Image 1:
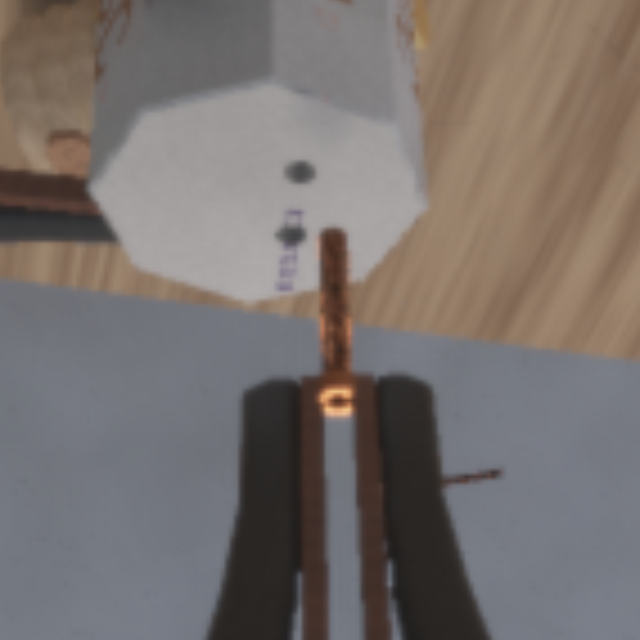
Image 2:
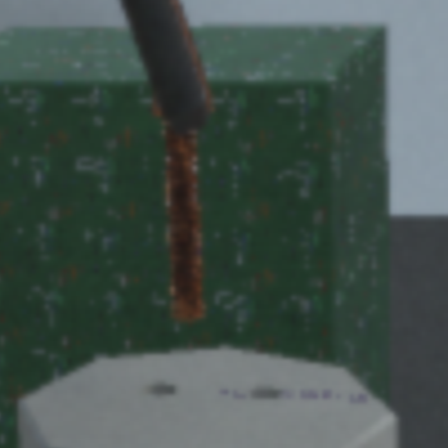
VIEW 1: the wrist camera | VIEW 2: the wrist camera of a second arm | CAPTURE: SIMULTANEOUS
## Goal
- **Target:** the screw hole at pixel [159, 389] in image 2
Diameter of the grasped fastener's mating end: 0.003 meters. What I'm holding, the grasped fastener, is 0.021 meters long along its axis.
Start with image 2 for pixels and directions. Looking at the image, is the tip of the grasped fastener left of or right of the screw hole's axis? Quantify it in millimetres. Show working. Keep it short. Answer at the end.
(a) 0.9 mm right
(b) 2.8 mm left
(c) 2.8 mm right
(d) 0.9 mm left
Tip at (188, 315), screw hole at (159, 389)
Gap along the axis ≈ 6.2 mm
Pushed straight in, it lands at (188, 378)
Its miss has a component of 29.1 px right
Scale that way ≈ 10.57 px/mm
Offset = 29.1 / 10.57 = 2.8 mm
Final answer: c
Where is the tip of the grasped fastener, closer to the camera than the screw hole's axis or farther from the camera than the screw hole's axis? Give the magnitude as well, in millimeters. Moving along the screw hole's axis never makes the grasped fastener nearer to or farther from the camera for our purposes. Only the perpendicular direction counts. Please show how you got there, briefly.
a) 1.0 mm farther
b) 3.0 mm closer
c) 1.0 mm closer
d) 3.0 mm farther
Image 2: tip at (188, 315), screw hole at (159, 389)
Image 1: tip at (333, 235), screw hole at (300, 172)
Let g be the gap along the axis, d the offset away from image 2's camera, and s the offset to the right in image 2
s ≈ 2.8 mm
In image 2 it looks 6.8 mm out along the axis: 0.94 g + 0.33 d = 6.8
In image 1 it looks 3.1 mm across the axis (right is positive): 1.0 d + 0.04 s = 3.1
Solving: g = 6.2 mm, d = 3.0 mm
Final answer: d
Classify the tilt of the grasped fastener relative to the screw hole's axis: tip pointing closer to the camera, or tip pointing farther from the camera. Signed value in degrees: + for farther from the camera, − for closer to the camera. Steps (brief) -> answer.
Tip at (188, 315)
10 mm back along its center line: (183, 210)
If it were straight, that would be at (186, 210)
The difference has a component of 0.2 px closer to the camera
At about 2.65 px/mm, that's 0.2 / 2.65 = 0.1 mm
Its back end leans asin(0.1 / 10) = 1° that way, so its tip points farther from the camera
Final answer: 1
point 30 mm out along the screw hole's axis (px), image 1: (306, 416)
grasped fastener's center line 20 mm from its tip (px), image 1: (337, 394)
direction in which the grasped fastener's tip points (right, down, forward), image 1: [-0.03, -0.82, 0.58]
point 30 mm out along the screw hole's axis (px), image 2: (153, 60)
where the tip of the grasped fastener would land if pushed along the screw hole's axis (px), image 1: (331, 189)
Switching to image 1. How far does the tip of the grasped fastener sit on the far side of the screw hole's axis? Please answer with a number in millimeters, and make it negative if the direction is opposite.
2.7
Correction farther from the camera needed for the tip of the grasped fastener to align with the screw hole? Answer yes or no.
no
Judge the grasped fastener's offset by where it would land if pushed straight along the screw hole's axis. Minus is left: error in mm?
3.1 mm
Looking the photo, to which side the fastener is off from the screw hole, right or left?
Right
